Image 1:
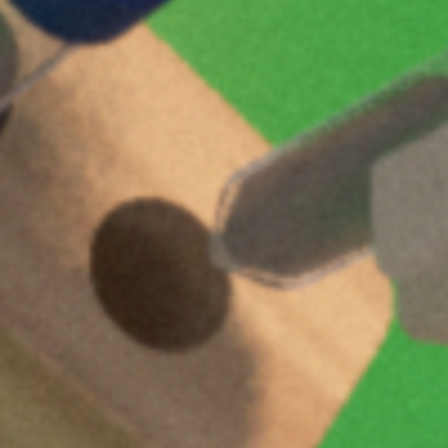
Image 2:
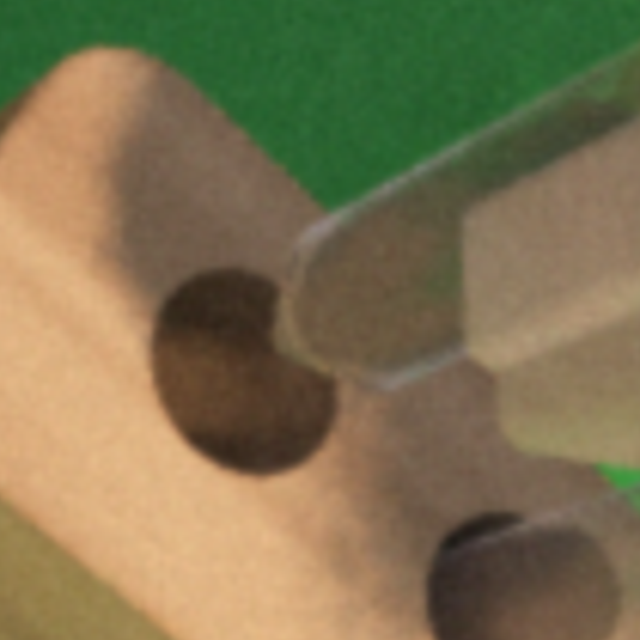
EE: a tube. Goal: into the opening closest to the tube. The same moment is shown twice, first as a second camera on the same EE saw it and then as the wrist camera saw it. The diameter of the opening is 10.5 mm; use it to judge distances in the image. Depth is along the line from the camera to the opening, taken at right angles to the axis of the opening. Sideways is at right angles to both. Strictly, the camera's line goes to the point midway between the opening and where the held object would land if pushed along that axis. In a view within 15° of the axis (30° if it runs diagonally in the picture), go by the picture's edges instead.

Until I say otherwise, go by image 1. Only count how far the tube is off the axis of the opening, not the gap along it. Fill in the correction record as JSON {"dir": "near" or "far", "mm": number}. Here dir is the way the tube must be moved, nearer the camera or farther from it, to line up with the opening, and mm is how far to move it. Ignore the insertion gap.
{"dir": "near", "mm": 0.9}
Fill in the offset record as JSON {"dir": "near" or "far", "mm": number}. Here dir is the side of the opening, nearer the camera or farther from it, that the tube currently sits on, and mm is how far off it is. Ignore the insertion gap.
{"dir": "far", "mm": 0.9}
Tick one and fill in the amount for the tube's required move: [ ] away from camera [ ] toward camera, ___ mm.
Toward camera, 0.9 mm
